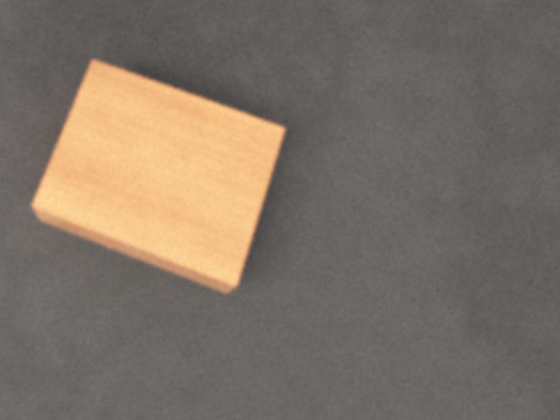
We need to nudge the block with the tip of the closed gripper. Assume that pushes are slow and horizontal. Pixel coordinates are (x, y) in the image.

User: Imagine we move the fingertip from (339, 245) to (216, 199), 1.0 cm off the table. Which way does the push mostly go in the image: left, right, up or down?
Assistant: left

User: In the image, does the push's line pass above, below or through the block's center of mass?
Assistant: Through it

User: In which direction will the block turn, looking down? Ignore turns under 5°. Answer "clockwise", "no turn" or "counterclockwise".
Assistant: no turn
